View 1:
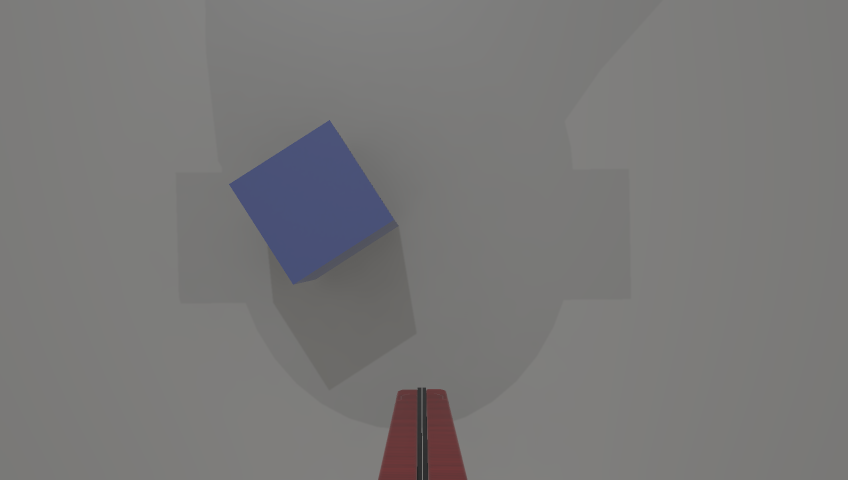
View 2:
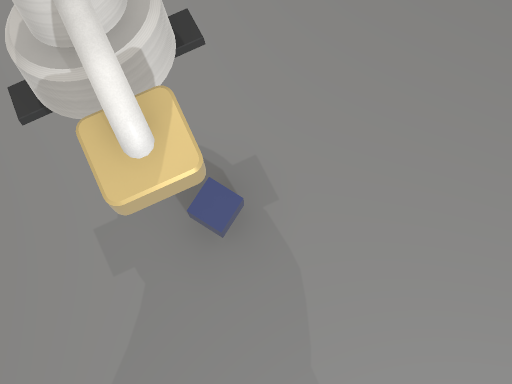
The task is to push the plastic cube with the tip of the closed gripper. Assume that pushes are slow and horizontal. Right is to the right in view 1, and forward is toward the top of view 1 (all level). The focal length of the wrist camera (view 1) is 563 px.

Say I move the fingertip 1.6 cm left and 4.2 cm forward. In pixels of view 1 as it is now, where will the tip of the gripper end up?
(349, 205)

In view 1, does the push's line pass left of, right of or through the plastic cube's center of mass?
Right of it

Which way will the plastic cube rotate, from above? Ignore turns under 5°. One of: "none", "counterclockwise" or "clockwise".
counterclockwise
